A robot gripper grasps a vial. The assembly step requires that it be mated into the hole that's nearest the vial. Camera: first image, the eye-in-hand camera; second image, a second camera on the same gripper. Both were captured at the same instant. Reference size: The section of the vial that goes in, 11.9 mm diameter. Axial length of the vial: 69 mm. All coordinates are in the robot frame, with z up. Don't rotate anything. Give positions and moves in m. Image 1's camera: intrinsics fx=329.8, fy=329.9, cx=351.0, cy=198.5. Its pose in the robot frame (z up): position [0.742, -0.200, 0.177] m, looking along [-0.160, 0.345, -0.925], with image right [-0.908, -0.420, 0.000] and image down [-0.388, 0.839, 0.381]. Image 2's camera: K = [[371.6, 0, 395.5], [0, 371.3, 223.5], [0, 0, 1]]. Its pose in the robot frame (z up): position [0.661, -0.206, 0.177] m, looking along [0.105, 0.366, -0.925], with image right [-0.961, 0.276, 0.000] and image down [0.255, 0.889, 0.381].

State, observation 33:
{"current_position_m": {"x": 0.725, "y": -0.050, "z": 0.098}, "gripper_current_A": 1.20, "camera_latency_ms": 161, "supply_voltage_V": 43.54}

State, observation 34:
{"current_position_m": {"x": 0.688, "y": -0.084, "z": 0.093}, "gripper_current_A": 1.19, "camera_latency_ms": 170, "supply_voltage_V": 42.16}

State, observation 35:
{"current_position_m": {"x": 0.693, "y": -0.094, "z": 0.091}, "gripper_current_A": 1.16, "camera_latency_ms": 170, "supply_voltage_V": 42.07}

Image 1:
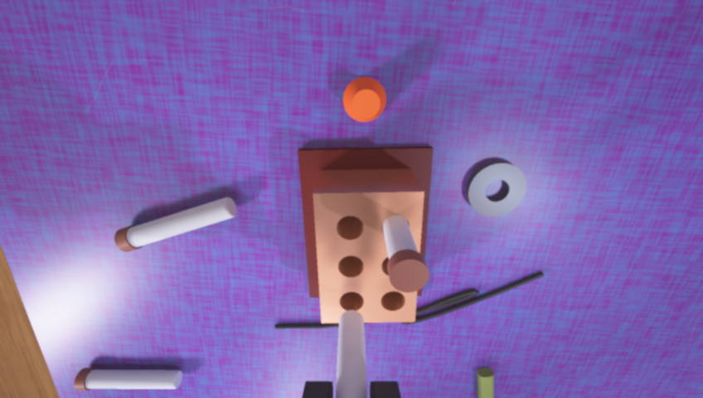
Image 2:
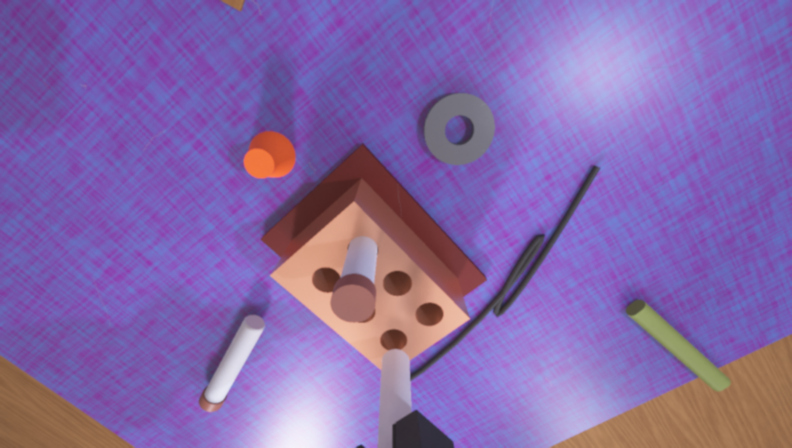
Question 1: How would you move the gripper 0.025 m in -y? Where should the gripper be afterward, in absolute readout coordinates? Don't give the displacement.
{"x": 0.693, "y": -0.119, "z": 0.091}
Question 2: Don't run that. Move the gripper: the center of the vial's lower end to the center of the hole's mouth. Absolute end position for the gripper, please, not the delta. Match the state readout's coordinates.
{"x": 0.693, "y": -0.095, "z": 0.080}
